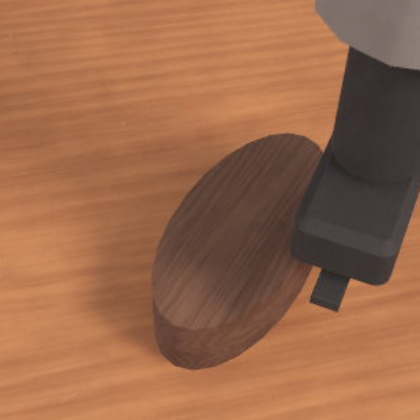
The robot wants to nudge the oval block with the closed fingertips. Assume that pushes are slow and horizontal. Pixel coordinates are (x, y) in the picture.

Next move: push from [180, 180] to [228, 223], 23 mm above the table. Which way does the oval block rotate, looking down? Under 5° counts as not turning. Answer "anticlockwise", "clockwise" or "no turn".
no turn
